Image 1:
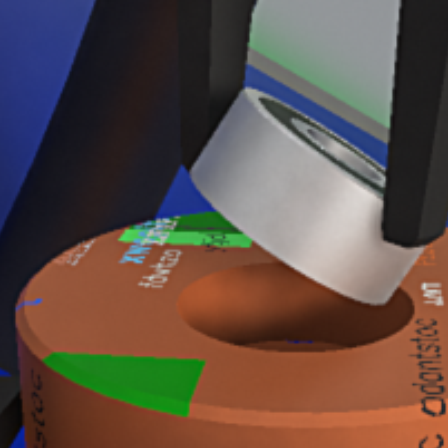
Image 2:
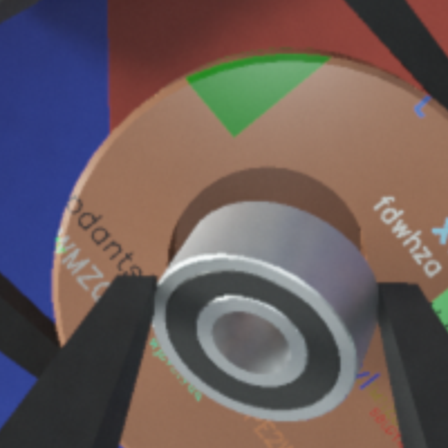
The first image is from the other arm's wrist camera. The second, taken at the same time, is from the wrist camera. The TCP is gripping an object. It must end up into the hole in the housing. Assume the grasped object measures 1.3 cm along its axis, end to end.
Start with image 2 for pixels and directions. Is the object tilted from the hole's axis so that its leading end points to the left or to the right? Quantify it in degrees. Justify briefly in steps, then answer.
Leading end at (280, 286)
10 mm back along its center line: (257, 329)
If it were straight, that would be at (281, 305)
The difference has a component of 23.4 px to the left
At about 6.93 px/mm, that's 23.4 / 6.93 = 3.4 mm
Its back end leans asin(3.4 / 10) = 20° that way, so its leading end points to the right
So: right, 20°

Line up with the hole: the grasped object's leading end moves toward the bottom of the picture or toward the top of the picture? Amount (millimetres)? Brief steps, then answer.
Leading end at (280, 286), hole at (267, 265)
Gap along the axis ≈ 9.1 mm
Pushed straight in, it lands at (280, 270)
Its miss has a component of 5.2 px toward the bottom of the picture
Scale that way ≈ 6.02 px/mm
Offset = 5.2 / 6.02 = 0.9 mm
So: up, 0.9 mm

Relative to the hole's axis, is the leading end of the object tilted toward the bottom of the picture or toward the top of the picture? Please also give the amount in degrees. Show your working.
Leading end at (280, 286)
10 mm back along its center line: (257, 329)
If it were straight, that would be at (281, 305)
The difference has a component of 27.6 px toward the bottom of the picture
At about 6.67 px/mm, that's 27.6 / 6.67 = 4.1 mm
Its back end leans asin(4.1 / 10) = 24° that way, so its leading end points toward the top of the picture
So: up, 24°

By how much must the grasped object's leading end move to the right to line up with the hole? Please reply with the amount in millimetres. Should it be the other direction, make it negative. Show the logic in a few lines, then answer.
Leading end at (280, 286), hole at (267, 265)
Gap along the axis ≈ 9.1 mm
Pushed straight in, it lands at (280, 270)
Its miss has a component of 13.1 px to the right
Scale that way ≈ 6.2 px/mm
Offset = 13.1 / 6.2 = 2.1 mm
So: -2.1
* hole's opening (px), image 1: (296, 302)
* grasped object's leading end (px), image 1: (290, 233)
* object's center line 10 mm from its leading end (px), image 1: (332, 172)
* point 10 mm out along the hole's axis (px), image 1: (297, 232)
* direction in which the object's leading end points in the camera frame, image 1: [-0.56, 0.80, 0.20]
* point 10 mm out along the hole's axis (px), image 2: (266, 282)
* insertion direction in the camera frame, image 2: [-0.02, -0.17, 0.98]
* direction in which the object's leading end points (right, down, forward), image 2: [0.32, -0.56, 0.77]
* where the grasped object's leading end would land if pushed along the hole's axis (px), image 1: (289, 296)

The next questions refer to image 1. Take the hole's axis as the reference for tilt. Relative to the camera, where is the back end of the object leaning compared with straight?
Away from the camera
